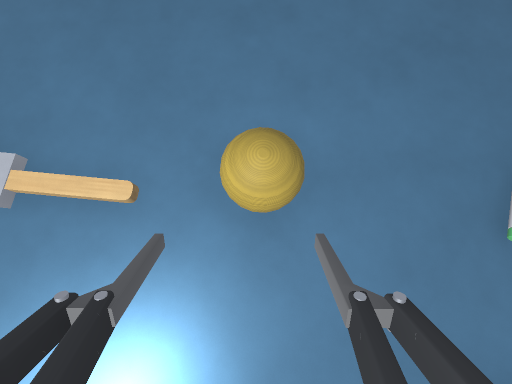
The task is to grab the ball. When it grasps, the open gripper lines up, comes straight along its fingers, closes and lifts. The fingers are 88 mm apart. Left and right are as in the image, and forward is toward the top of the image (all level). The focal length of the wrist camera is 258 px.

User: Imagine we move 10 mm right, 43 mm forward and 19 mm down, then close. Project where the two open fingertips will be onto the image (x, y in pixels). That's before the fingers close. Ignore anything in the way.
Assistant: (194, 180) and (320, 180)

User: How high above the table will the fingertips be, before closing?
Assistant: 58 mm

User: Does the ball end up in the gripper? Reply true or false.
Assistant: false
